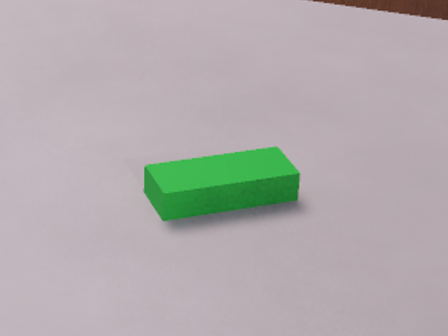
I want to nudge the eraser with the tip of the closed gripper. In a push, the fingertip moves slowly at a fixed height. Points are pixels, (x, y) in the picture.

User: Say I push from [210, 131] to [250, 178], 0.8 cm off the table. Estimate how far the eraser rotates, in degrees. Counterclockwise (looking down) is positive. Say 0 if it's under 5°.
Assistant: -34
